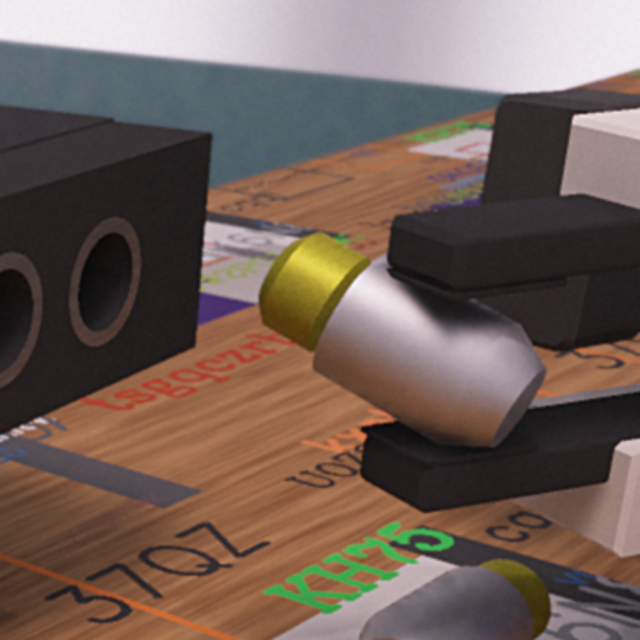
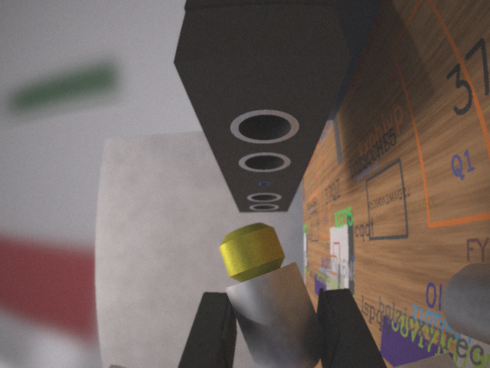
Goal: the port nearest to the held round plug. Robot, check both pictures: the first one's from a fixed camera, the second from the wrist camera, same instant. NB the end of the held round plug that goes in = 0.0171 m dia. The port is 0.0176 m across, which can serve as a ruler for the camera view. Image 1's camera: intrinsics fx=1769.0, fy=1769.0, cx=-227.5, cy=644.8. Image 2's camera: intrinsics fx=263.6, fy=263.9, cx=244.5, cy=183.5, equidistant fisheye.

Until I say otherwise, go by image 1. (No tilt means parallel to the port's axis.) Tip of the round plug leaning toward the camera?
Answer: Yes
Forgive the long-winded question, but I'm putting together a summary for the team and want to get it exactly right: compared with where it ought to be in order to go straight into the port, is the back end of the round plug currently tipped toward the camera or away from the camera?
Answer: Away
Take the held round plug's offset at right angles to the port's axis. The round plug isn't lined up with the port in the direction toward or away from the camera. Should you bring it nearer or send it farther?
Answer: Farther
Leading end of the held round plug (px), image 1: (280, 272)
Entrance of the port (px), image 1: (105, 282)
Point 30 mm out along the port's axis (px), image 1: (258, 310)
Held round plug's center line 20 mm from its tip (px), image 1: (385, 332)
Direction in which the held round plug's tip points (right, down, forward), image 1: [-0.72, -0.56, 0.40]
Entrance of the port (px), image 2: (264, 128)
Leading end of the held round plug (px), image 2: (243, 230)
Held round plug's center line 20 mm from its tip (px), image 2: (268, 294)
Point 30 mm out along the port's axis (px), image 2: (267, 219)
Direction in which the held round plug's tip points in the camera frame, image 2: [-0.34, -0.88, 0.33]
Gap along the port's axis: 33 mm
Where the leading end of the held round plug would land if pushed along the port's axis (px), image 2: (243, 129)
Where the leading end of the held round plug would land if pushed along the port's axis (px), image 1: (107, 243)
